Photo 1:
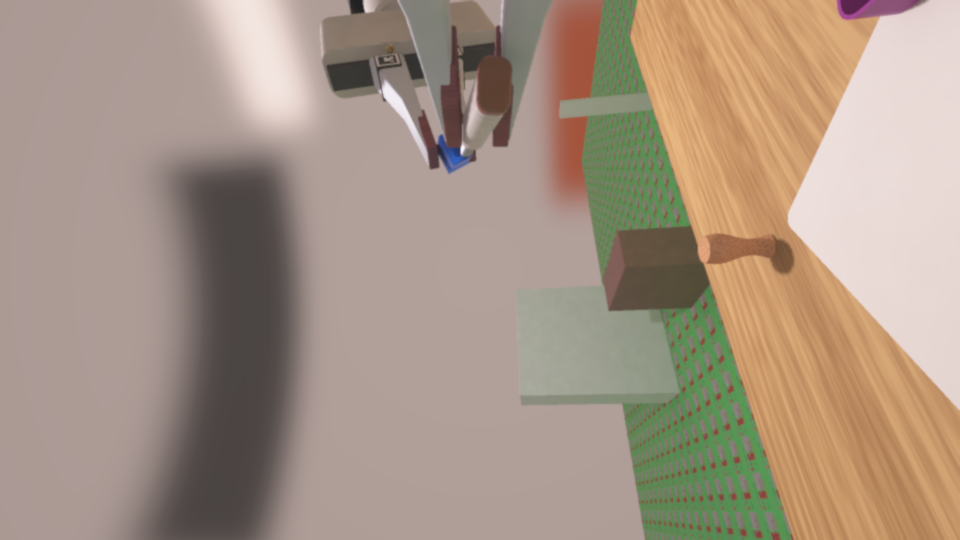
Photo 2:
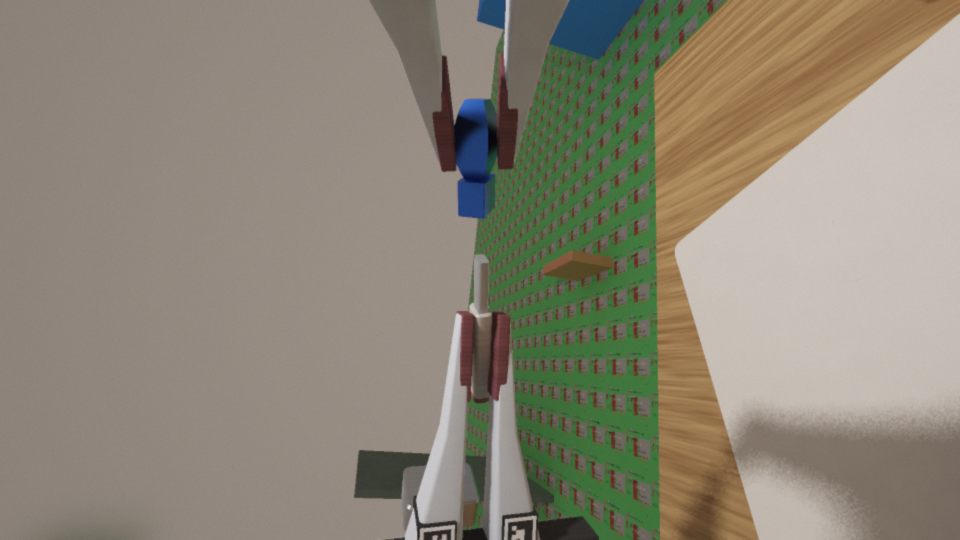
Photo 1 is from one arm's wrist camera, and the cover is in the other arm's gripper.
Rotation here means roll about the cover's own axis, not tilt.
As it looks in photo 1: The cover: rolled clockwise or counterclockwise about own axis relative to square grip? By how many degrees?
Counterclockwise, 17°

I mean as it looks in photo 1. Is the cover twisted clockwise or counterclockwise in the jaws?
Counterclockwise

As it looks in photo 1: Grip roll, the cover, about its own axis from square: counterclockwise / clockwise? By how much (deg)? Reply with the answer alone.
Counterclockwise, 17°
